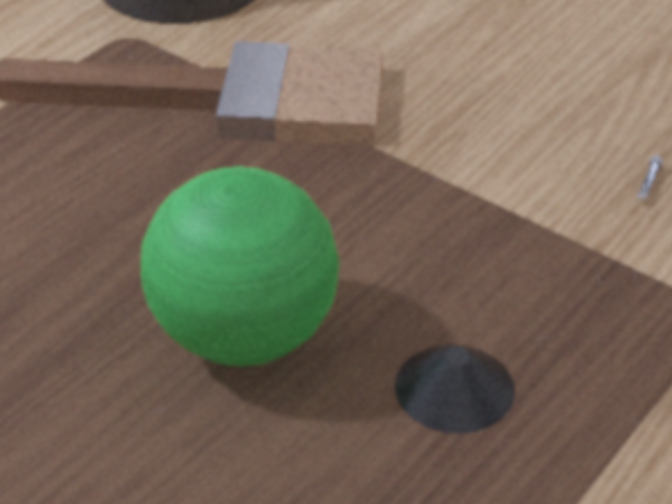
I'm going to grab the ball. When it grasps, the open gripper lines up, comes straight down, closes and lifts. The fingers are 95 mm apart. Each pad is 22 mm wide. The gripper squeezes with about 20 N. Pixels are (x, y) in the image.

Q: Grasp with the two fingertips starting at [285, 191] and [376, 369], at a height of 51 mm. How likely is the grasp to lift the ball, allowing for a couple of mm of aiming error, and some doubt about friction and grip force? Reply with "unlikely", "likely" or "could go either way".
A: unlikely
